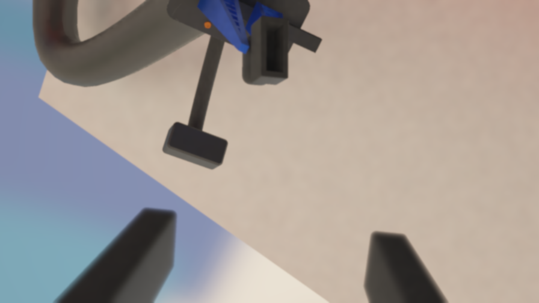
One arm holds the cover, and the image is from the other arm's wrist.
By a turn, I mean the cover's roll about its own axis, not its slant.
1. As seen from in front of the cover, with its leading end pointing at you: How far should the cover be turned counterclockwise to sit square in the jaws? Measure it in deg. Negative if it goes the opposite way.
-17
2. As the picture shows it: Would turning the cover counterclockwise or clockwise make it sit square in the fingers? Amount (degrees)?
17 degrees clockwise
